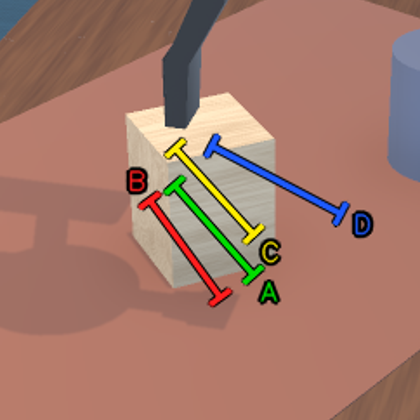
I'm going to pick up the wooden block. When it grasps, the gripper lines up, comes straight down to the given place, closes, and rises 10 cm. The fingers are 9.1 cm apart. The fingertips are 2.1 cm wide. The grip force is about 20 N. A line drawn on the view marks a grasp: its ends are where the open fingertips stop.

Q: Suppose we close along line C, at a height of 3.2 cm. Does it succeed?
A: Yes
